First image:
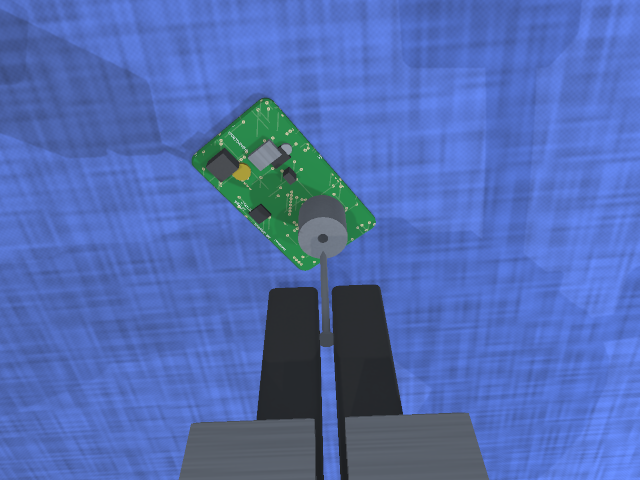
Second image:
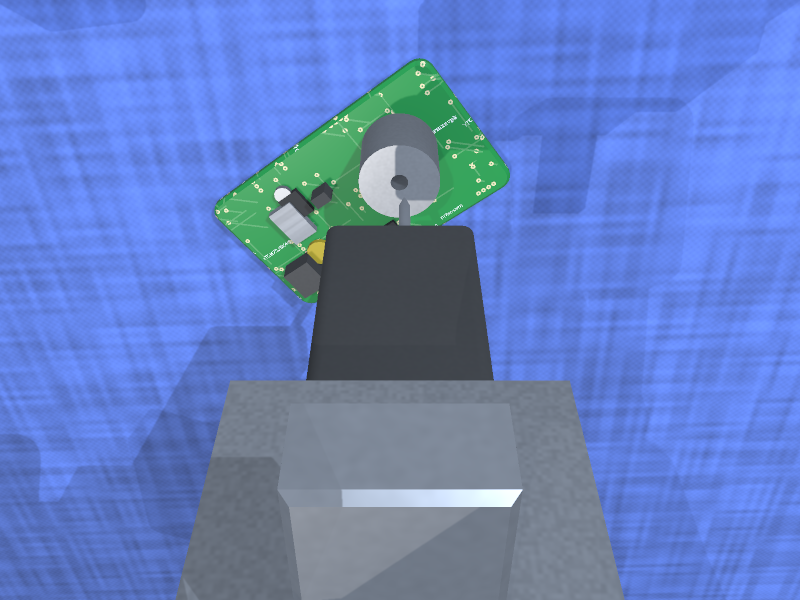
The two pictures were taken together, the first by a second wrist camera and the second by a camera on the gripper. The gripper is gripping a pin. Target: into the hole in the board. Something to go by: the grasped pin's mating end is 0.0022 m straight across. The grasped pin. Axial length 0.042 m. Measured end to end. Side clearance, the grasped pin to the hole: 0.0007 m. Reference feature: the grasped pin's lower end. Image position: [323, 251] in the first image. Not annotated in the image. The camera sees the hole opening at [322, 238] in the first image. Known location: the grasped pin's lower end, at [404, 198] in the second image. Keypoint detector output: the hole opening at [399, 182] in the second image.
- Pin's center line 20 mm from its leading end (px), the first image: [324, 289]
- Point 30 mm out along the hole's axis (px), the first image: [325, 294]
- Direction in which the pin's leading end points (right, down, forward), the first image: [-0.02, -0.55, 0.84]
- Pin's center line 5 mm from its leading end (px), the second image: [404, 211]
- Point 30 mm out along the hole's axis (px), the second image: [399, 265]
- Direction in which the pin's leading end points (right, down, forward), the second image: [0.00, -0.61, 0.79]
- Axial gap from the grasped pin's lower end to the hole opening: 6.2 mm
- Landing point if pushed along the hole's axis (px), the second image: [404, 182]
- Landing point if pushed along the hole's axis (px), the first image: [322, 240]
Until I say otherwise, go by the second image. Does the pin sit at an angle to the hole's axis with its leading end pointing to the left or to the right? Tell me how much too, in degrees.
0.0°
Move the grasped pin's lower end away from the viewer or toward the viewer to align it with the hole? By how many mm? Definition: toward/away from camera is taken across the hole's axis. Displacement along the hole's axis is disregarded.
0.1 mm toward
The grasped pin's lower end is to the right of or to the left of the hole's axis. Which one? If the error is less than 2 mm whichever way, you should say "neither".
neither
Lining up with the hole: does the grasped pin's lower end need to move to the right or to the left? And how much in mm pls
1.0 mm left
